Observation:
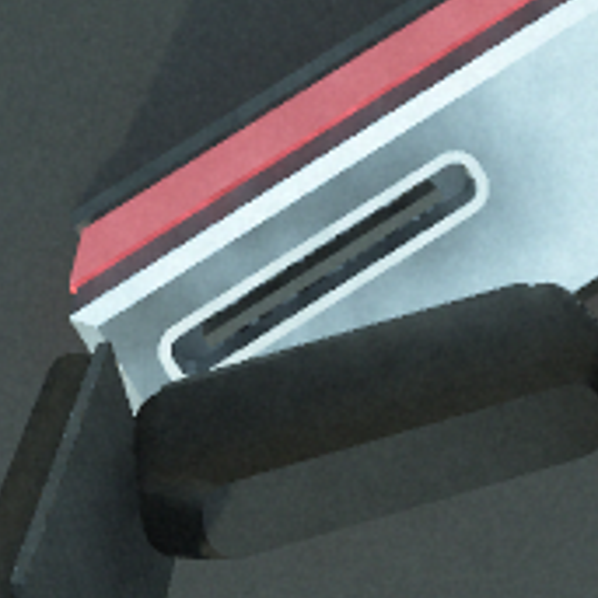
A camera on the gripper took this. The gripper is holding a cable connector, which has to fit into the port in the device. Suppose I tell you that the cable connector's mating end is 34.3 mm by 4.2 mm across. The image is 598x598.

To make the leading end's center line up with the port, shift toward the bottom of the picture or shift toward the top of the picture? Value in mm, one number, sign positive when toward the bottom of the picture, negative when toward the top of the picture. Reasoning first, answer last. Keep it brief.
Leading end at [350, 354], port at [325, 268]
Gap along the axis ≈ 27.7 mm
Pushed straight in, it lands at [327, 301]
Its miss has a component of 32.3 px toward the bottom of the picture
Scale that way ≈ 10.11 px/mm
Offset = 32.3 / 10.11 = 3.2 mm
So: -3.2
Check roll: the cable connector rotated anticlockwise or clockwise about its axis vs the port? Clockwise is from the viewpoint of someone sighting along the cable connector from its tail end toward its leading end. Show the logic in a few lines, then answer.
Across its leading end, its midline runs from [159, 408] to [536, 300]
Matched to the port, that would run from [182, 462] to [514, 247]
So it's rolled about 17° clockwise
So: Clockwise
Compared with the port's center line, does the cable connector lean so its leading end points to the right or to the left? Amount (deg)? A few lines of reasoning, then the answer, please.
Leading end at [350, 354]
30 mm back along its center line: [393, 442]
If it were straight, that would be at [383, 431]
The difference has a component of 10.2 px to the right
At about 13.39 px/mm, that's 10.2 / 13.39 = 0.8 mm
Its tail end leans asin(0.8 / 30) = 2° that way, so its leading end points to the left
So: 2 deg left
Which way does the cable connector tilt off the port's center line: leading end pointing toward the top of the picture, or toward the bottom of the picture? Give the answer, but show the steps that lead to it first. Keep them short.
Leading end at [350, 354]
30 mm back along its center line: [393, 442]
If it were straight, that would be at [383, 431]
The difference has a component of 12.2 px toward the bottom of the picture
At about 13.5 px/mm, that's 12.2 / 13.5 = 0.9 mm
Its tail end leans asin(0.9 / 30) = 2° that way, so its leading end points toward the top of the picture
So: Up
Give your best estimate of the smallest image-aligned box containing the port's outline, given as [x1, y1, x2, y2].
[171, 162, 476, 376]
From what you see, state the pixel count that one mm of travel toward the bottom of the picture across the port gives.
10.1
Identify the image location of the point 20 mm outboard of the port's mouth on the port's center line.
[341, 302]
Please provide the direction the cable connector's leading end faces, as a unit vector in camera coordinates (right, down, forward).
[-0.14, -0.01, 0.99]
